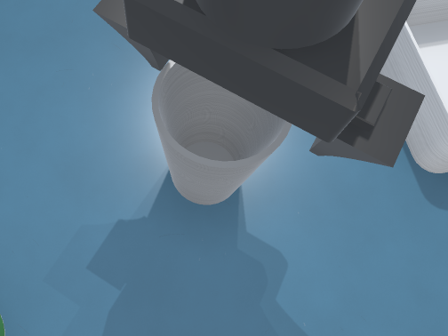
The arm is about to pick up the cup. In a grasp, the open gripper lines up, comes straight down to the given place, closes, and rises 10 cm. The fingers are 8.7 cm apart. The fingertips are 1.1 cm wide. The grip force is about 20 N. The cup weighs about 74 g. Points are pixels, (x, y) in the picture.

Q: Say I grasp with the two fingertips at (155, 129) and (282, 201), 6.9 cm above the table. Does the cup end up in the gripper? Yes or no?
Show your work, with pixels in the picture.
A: Way in: a finger hits the cup at (152, 97).
Answer: No
